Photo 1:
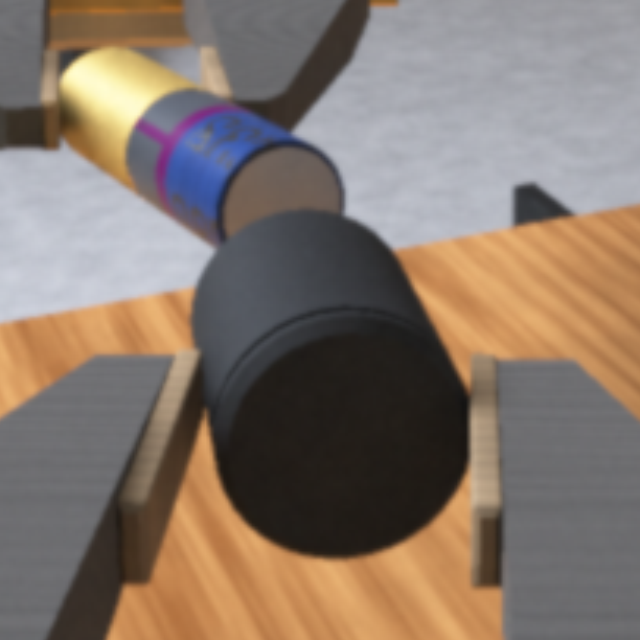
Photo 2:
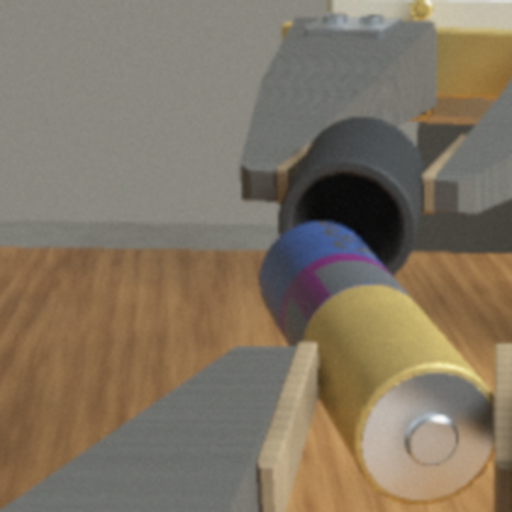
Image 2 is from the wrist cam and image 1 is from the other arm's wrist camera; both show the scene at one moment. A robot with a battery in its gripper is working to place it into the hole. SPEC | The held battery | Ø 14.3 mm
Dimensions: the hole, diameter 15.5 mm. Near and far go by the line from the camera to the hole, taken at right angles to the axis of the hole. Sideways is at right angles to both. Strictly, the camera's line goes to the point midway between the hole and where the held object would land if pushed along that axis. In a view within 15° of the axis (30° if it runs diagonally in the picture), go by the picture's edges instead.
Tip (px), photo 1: (283, 209)
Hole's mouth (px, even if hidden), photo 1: (302, 314)
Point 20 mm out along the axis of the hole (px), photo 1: (278, 245)
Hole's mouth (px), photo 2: (346, 227)
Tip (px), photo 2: (315, 276)
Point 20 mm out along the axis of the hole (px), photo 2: (331, 272)
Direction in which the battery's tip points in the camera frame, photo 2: [-0.32, -0.31, 0.90]
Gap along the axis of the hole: 27 mm
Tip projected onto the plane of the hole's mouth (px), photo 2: (337, 216)
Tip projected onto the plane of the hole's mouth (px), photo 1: (316, 296)

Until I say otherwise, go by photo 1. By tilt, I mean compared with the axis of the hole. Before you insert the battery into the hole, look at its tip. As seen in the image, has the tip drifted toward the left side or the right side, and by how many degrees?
The right side, 18 degrees

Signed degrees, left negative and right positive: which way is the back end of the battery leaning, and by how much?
-18°

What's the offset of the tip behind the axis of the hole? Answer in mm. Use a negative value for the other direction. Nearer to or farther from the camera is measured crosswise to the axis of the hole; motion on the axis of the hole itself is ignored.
-1

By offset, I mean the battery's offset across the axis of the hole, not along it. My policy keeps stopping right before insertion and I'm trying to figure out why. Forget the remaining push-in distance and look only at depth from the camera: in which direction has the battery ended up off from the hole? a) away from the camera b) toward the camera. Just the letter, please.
b

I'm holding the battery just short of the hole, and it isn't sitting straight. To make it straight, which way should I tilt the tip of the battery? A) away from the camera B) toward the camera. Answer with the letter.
B

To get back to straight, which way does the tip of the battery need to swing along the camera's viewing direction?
Toward the camera
